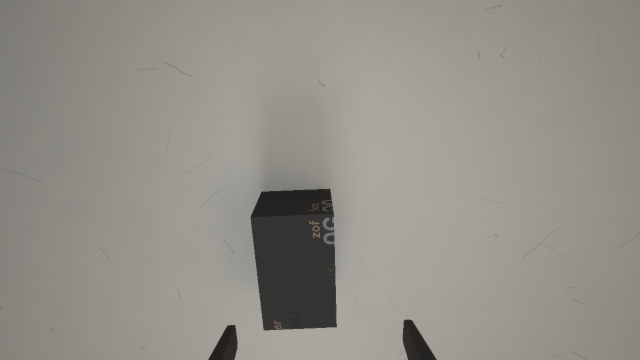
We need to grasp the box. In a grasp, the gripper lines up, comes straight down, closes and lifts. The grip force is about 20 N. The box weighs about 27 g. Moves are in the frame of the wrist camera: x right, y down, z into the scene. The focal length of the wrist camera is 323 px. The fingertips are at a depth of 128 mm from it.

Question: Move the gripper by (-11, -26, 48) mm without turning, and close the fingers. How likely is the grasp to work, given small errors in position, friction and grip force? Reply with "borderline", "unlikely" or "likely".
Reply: likely

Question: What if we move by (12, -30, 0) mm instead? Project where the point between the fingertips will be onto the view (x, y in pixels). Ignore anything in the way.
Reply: (349, 255)

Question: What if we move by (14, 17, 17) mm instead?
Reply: (352, 352)

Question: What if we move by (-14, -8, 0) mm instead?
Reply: (284, 312)
